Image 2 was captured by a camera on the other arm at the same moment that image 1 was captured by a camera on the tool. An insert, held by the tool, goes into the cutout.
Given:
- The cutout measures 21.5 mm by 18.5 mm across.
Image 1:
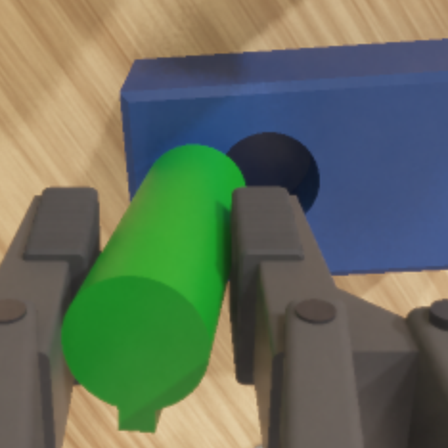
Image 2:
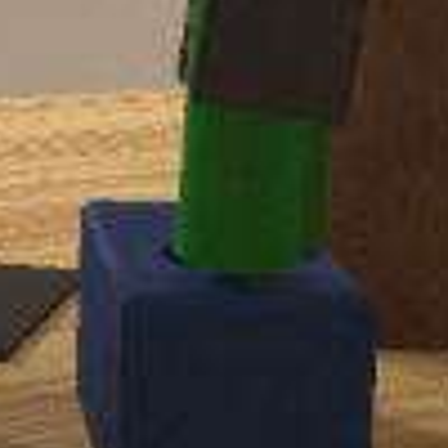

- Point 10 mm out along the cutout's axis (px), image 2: (222, 193)
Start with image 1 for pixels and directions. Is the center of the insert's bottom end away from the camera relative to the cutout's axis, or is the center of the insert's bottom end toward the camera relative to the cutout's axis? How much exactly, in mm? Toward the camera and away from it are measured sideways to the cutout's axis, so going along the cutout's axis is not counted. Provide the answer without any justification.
Away, 1 mm
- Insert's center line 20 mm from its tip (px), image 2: (246, 124)
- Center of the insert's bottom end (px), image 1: (195, 194)
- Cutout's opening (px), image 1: (268, 181)
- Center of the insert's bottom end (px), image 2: (236, 254)
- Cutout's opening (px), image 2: (219, 256)
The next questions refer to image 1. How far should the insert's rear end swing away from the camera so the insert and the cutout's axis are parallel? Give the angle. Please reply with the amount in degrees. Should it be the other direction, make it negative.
0
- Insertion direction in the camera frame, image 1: [0.04, -0.31, 0.95]
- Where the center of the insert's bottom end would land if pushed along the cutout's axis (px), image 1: (195, 188)
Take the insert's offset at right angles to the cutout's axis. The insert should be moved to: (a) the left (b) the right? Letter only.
b
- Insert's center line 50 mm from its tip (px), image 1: (144, 320)
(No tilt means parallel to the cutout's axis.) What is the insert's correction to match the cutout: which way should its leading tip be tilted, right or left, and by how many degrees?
Left, 6 degrees
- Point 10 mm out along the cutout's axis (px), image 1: (271, 199)
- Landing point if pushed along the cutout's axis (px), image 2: (235, 275)
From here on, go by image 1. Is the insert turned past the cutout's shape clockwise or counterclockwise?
clockwise
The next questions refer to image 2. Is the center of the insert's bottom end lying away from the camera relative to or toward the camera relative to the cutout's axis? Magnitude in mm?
Toward, 13 mm
